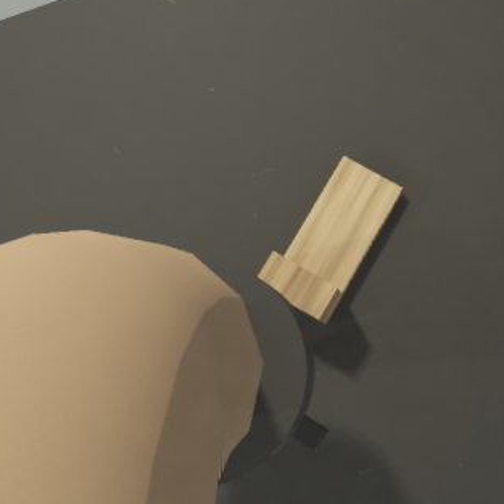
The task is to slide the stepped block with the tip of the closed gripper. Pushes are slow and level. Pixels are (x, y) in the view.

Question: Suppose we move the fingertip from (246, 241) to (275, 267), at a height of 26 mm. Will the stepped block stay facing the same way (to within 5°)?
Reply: No.
